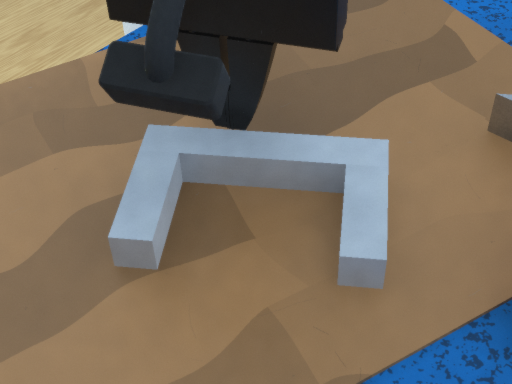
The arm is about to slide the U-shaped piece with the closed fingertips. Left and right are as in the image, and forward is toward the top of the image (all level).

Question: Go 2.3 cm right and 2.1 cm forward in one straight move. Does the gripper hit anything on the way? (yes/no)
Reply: no
